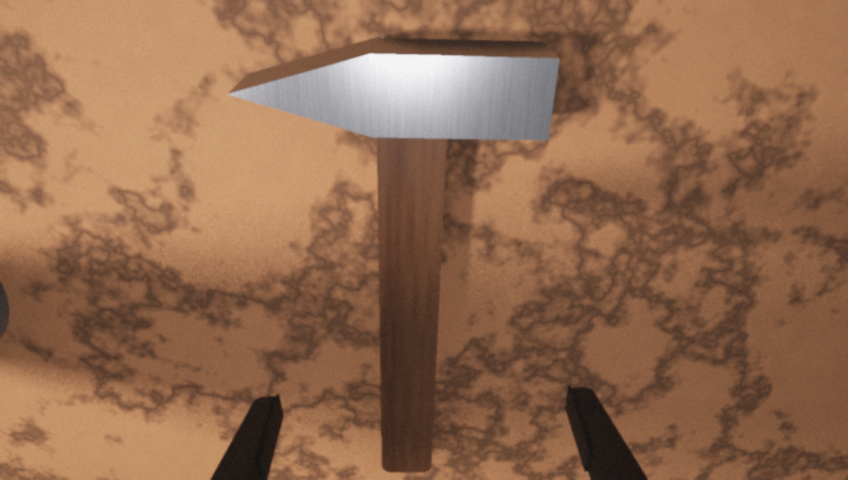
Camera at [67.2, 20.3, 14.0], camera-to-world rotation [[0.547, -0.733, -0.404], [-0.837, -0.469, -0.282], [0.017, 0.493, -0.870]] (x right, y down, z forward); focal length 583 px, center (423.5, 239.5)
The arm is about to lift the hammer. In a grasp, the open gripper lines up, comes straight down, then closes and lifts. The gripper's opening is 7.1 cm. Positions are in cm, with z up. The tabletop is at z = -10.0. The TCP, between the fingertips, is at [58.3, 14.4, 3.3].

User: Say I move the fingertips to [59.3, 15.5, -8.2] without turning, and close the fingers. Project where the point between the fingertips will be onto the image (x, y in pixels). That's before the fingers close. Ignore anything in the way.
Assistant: [408, 168]

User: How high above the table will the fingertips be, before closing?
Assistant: 1.8 cm

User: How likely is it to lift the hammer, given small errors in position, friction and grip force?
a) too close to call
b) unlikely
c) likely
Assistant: a
